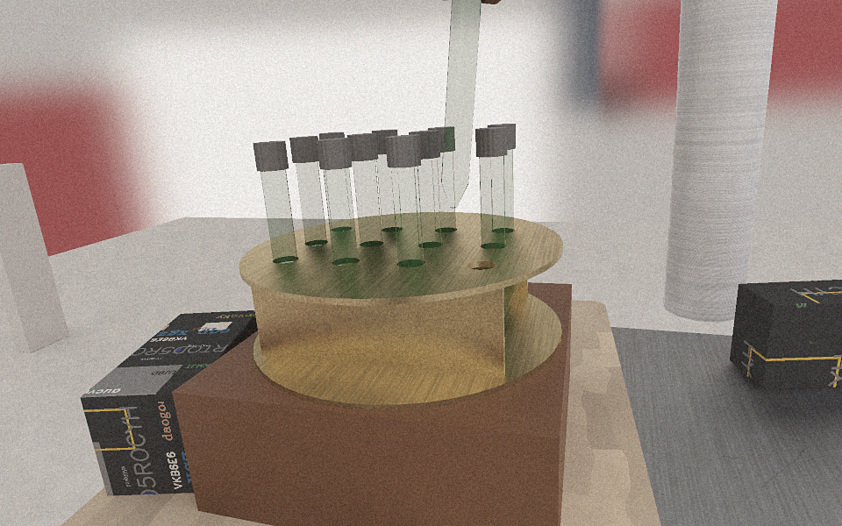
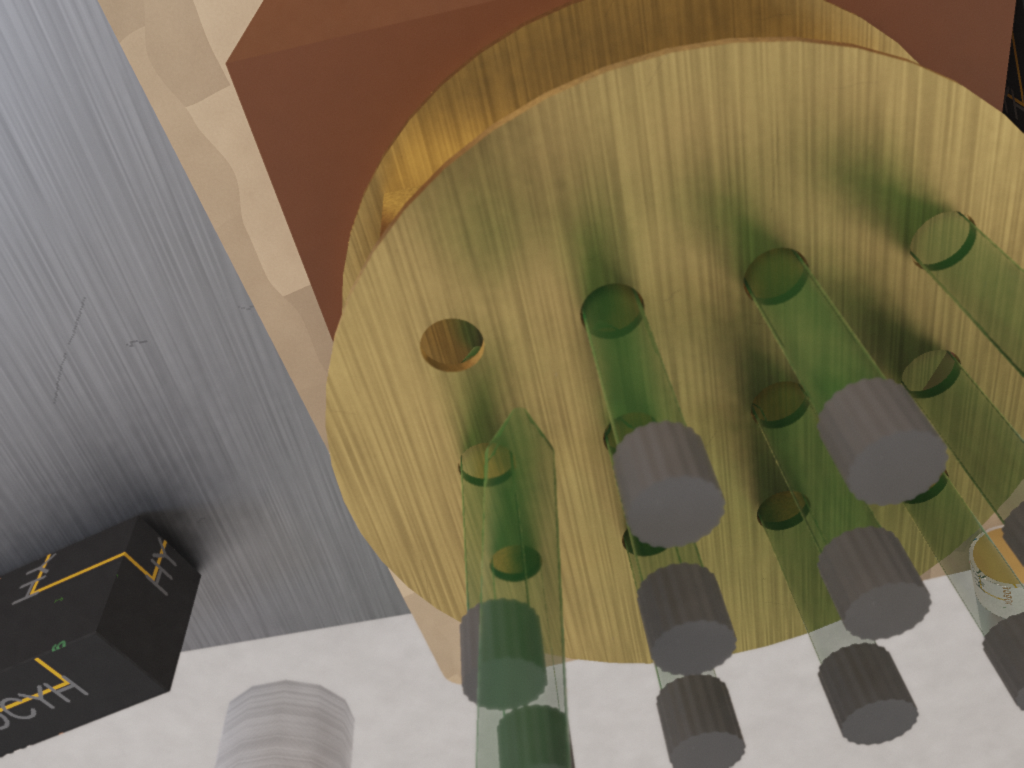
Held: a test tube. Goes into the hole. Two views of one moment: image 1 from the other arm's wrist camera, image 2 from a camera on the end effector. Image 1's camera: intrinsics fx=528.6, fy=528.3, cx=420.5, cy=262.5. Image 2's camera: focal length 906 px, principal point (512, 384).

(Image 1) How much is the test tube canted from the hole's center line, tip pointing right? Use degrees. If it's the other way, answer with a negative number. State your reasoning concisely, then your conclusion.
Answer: Tip at (453, 207)
50 mm back along its center line: (461, 86)
If it were straight, that would be at (448, 86)
The difference has a component of 12.8 px right
At about 2.46 px/mm, that's 12.8 / 2.46 = 5.2 mm
Its tail end leans asin(5.2 / 50) = 6° that way, so its tip points left
Answer: -6

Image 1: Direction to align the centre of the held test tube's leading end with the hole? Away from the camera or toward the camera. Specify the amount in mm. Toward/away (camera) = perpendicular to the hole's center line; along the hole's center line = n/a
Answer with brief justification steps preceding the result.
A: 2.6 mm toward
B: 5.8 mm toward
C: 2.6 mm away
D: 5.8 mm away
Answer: Image 1: tip at (453, 207), hole at (481, 265)
Image 2: tip at (519, 413), hole at (452, 345)
Let g be the gap along the axis, d the offset away from image 1's camera, and s the offset to the right in image 1
s ≈ -11.3 mm
In image 1 it looks 25.4 mm out along the axis: 0.96 g + 0.29 d + 0.01 s = 25.4
In image 2 it looks 12.3 mm out along the axis: 0.55 g + 0.76 d + 0.34 s = 12.3
Solving: g = 25.8 mm, d = 2.6 mm
Answer: A

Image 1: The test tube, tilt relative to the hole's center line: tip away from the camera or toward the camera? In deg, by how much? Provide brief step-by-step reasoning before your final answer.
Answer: If it were straight, the test tube would be seen about 79° from end-on
It's seen about 82° from end-on
Its tail end leans 82 - 79 = 3° away from the camera, so its tip points toward the camera
Answer: 3° toward
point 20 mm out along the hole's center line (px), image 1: (480, 220)
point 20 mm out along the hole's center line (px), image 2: (454, 406)
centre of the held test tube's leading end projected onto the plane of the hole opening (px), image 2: (509, 334)
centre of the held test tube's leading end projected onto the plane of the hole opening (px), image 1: (455, 264)

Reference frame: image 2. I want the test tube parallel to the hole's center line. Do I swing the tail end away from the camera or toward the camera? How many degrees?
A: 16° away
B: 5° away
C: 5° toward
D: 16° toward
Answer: C
